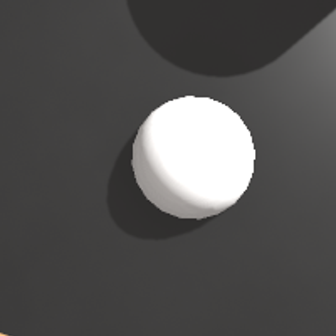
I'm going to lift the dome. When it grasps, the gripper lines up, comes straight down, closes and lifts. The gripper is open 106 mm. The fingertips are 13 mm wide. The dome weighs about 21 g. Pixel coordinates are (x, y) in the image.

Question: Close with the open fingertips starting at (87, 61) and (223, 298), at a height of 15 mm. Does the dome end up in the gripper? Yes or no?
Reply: No
